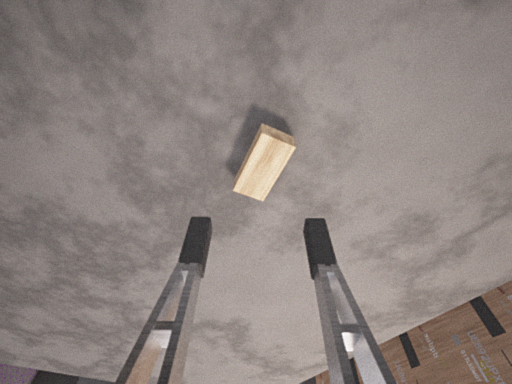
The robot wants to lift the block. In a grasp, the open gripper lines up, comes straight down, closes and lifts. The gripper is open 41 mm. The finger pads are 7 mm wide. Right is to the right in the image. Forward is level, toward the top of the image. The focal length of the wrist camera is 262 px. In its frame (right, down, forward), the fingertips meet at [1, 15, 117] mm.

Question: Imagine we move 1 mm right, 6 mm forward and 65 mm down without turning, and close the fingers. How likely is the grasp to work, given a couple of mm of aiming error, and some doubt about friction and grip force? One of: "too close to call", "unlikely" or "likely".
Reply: unlikely

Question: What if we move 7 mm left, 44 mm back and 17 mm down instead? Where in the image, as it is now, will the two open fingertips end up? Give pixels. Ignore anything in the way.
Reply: [211, 254] and [279, 255]

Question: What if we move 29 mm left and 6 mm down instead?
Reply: [151, 214] and [239, 215]

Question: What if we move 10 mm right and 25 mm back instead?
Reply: [236, 258] and [317, 259]

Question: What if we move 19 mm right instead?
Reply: [254, 224] and [346, 225]

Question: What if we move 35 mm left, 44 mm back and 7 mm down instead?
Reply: [161, 269] and [232, 270]

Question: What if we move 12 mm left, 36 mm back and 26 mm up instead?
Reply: [186, 320] and [276, 321]

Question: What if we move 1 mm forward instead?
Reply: [211, 222] and [304, 223]
